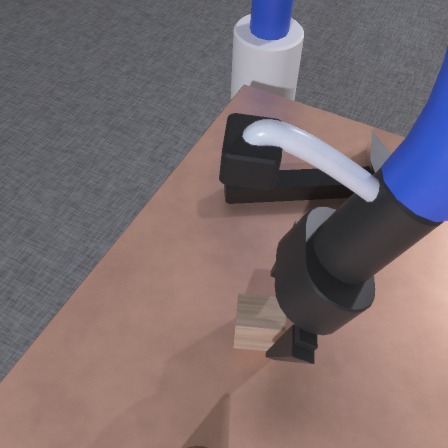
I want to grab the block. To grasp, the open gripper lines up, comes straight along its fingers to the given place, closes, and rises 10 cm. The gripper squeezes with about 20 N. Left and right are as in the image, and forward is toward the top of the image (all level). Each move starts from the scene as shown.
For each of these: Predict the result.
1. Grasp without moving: It's held firmly, and lifts cleanly.
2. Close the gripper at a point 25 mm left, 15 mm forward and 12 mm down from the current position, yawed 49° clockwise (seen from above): It slips out as the fingers close.
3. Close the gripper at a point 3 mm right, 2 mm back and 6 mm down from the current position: It's held firmly, and lifts cleanly.
